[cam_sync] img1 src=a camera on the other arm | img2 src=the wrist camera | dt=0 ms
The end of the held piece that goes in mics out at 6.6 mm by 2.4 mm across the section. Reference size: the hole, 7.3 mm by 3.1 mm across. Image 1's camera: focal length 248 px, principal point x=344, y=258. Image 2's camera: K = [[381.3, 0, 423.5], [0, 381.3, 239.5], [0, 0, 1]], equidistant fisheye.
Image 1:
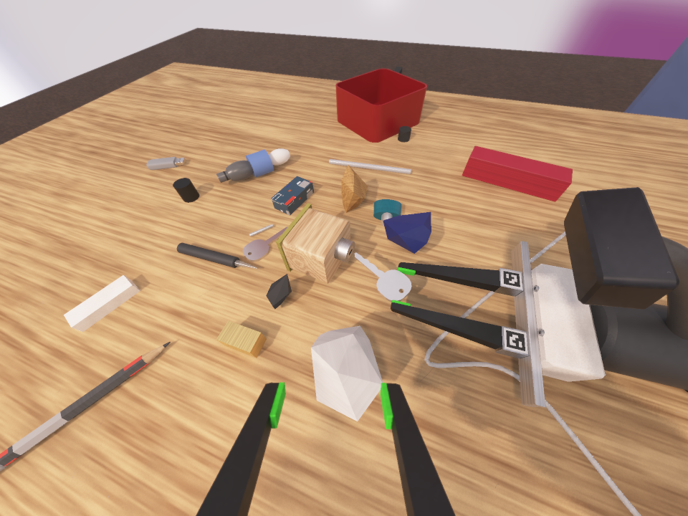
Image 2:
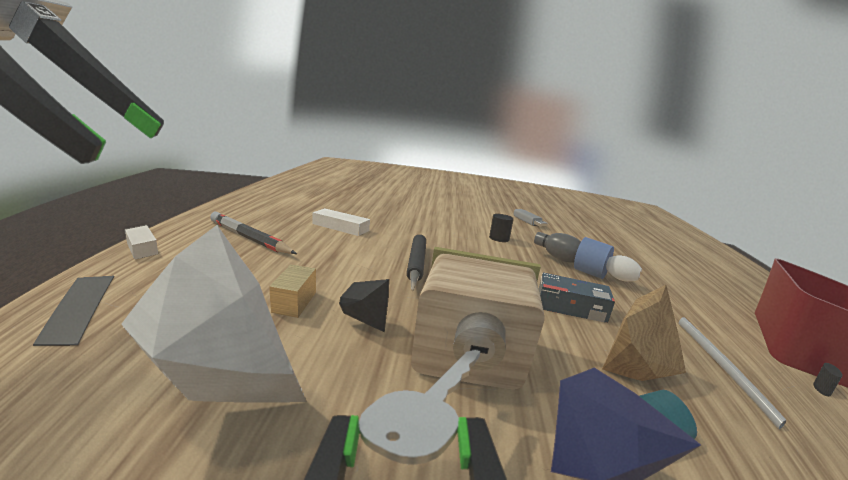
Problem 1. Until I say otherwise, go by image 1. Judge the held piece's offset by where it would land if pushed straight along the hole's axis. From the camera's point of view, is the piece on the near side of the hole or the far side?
The near side.
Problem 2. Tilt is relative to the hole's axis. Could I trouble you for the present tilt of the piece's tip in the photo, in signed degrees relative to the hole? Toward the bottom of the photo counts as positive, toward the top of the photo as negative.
-18°
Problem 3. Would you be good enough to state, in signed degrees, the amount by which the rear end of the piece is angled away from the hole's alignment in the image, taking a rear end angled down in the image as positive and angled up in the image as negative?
+18°
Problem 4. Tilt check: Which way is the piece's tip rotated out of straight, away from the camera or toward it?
The tip is rotated 13° away from the camera.
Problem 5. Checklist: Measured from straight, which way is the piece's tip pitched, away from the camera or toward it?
The tip is pitched 13° away from the camera.
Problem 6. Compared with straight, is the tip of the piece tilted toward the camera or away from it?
The tip is tilted 13° away from the camera.
